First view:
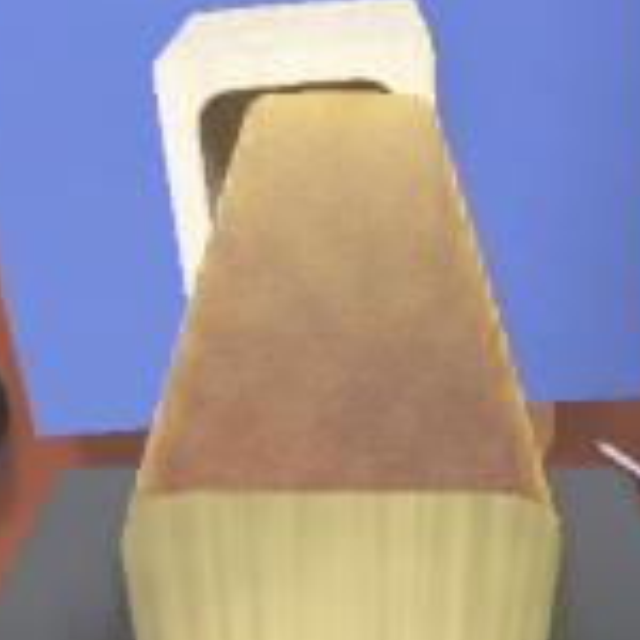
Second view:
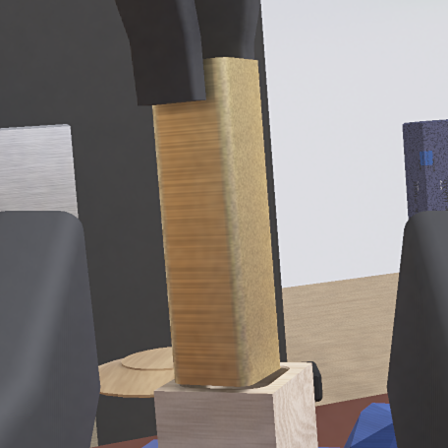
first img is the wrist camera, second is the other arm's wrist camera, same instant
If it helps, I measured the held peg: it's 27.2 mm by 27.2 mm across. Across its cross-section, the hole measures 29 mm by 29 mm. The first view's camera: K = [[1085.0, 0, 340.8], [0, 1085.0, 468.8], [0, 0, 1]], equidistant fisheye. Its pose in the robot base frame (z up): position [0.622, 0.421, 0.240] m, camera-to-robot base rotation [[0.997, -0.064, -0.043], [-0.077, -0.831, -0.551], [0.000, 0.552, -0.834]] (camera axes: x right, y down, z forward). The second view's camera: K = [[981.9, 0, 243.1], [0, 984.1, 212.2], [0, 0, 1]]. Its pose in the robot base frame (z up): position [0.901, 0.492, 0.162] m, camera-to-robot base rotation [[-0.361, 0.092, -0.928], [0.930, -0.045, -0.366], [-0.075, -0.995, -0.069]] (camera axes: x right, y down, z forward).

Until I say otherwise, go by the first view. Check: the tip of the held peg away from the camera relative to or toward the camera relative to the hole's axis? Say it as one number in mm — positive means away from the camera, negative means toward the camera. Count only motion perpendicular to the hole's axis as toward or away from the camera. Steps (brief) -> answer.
The first view: leading end at [341, 183], hole at [303, 181]
The second view: leading end at [228, 374], hole at [235, 376]
Let g be the gap along the axis, d the offset away from the first view's camera, and s the offset to the right in the first view
s ≈ 5.5 mm
In the first view it looks -0.3 mm out along the axis: 0.32 g + 0.95 d - 0.05 s = -0.3
In the second view it looks 0.7 mm out along the axis: 0.97 g + 0.12 d - 0.2 s = 0.7
Solving: g = 1.9 mm, d = -0.7 mm
Final answer: -0.7
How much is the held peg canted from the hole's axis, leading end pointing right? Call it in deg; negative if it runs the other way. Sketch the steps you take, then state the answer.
Leading end at [341, 183]
50 mm back along its center line: [341, 336]
If it were straight, that would be at [341, 336]
The difference has a component of 0.0 px right
At about 9.7 px/mm, that's 0.0 / 9.7 = 0.0 mm
Its rear end leans asin(0.0 / 50) = 0° that way
Final answer: 0
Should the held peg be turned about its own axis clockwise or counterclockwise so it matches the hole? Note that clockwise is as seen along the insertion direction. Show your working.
Across its leading end, its midline runs from [247, 184] to [435, 184]
Matched to the hole, that would run from [247, 190] to [435, 177]
So it's rolled about 4° clockwise
Final answer: counterclockwise
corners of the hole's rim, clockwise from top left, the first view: [192, 95], [396, 78], [407, 264], [217, 279]
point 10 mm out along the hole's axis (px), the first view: [301, 203]
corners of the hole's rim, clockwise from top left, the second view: [175, 386], [211, 365], [292, 366], [262, 388]
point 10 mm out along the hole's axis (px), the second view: [233, 345]
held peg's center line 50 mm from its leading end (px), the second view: [216, 217]
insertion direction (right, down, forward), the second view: [0.08, 0.99, 0.07]
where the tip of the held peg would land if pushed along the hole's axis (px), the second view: [228, 380]
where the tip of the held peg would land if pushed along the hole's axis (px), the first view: [341, 179]
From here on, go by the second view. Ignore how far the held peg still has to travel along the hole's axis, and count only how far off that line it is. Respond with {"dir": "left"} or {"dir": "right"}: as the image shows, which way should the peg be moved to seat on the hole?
{"dir": "right"}
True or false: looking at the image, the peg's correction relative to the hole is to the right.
True
